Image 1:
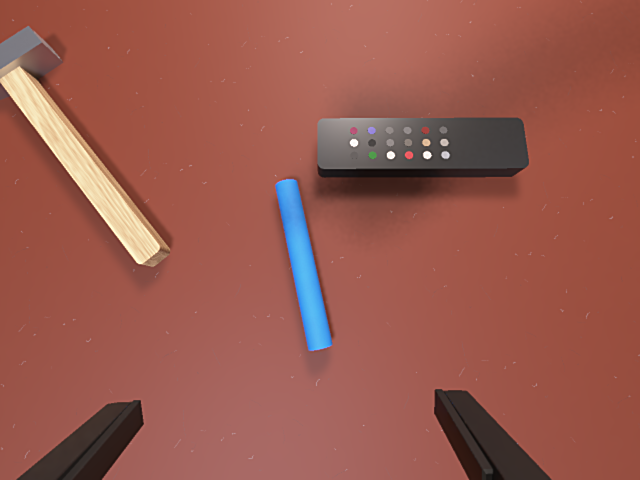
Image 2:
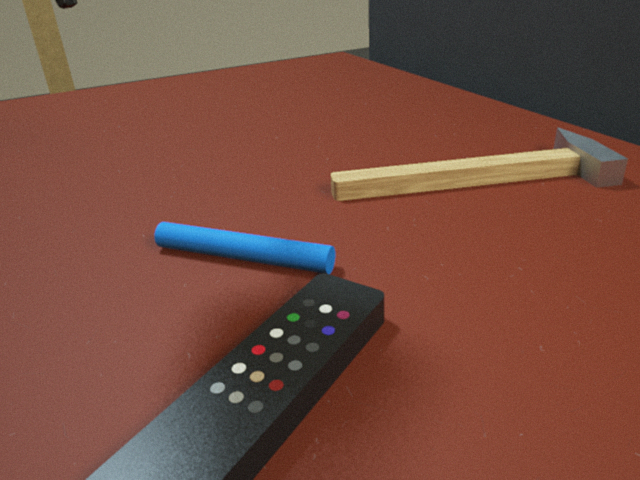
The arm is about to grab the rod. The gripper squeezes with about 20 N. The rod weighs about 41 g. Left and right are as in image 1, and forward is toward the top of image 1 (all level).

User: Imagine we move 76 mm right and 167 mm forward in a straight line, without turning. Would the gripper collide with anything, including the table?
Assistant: No.
